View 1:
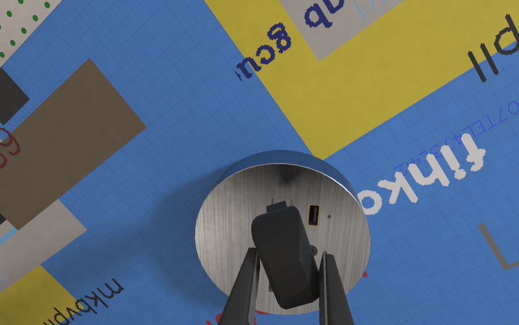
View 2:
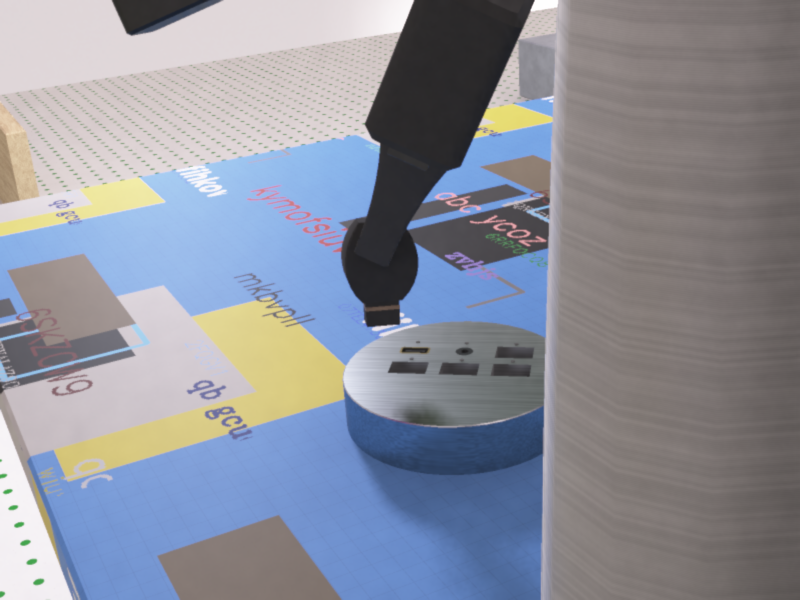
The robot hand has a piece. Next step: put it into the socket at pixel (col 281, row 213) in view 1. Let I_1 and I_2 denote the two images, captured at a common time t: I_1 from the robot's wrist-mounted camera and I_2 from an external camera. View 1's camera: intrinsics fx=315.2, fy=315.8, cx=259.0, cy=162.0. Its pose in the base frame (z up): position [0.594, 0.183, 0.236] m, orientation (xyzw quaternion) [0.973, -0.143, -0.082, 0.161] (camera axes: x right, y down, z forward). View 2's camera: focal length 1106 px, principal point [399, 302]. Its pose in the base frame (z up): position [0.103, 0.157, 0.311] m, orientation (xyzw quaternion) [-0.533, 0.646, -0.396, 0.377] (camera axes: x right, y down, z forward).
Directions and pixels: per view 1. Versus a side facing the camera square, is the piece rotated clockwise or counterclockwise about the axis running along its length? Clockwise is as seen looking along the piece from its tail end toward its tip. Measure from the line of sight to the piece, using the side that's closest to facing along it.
counterclockwise

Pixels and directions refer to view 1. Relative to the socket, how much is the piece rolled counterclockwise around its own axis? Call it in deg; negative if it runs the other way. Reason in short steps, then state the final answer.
Across its tip, its midline runs from [271, 218] to [289, 213]
Matched to the socket, that would run from [270, 215] to [289, 216]
So it's rolled about 19° counterclockwise
Answer: 19

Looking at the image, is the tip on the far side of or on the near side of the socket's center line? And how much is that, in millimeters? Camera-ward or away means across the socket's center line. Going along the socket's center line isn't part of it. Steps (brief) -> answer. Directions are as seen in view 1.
View 1: tip at [280, 215], socket at [281, 213]
View 2: tip at [382, 323], socket at [408, 367]
Let g be the gap along the axis, d the offset away from view 1's camera, and s the offset to the right in view 1
s ≈ -0.6 mm
In view 1 it looks 1.5 mm out along the axis: 0.48 g + 0.88 d = 1.5
In view 2 it looks 21.3 mm out along the axis: 0.89 g - 0.11 d + 0.44 s = 21.3
Solving: g = 22.9 mm, d = -10.8 mm
Answer: near side, 10.8 mm

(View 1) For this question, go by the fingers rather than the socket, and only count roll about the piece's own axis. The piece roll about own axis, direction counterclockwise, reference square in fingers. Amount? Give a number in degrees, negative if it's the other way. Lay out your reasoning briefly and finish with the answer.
Across its tip, its midline runs from [271, 218] to [289, 213]
Square in the fingers, that would run from [270, 215] to [289, 216]
So it's rolled about 19° counterclockwise
Answer: 19

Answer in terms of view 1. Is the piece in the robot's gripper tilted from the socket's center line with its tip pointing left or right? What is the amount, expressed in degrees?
left, 8 deg
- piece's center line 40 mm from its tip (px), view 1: [289, 269]
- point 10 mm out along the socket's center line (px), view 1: [280, 221]
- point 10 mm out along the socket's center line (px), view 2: [407, 348]
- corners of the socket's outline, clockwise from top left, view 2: [392, 361], [429, 362], [425, 374], [387, 372]
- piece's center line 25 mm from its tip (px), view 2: [379, 270]
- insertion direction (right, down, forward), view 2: [0.07, 0.91, 0.40]
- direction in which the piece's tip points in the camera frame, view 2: [0.04, 0.96, 0.27]
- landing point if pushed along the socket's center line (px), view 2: [385, 367]
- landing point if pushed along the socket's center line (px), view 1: [282, 195]

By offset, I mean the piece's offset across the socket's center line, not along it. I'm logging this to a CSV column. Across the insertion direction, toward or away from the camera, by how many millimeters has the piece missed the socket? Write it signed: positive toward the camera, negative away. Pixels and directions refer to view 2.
-2.2

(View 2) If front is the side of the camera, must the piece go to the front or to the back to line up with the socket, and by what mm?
To the front, 2.2 mm.
